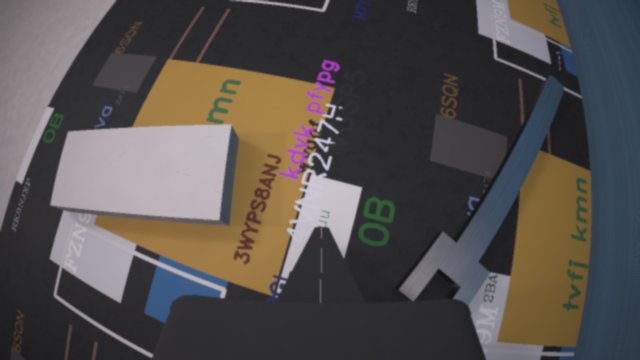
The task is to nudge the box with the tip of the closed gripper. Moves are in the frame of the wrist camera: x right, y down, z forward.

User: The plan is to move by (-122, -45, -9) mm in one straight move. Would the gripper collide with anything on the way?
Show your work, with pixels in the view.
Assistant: Path of the gripper's tip: (321, 230) to (124, 153)
Height above the table: 16 mm to 38 mm
Nothing is in the way.
Answer: No.
